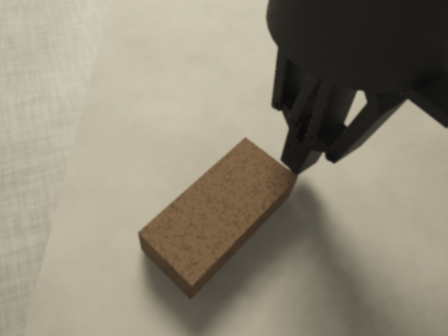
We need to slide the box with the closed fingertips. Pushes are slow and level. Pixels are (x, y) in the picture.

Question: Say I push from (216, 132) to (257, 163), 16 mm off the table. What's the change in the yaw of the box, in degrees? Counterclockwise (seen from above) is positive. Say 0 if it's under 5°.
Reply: -20
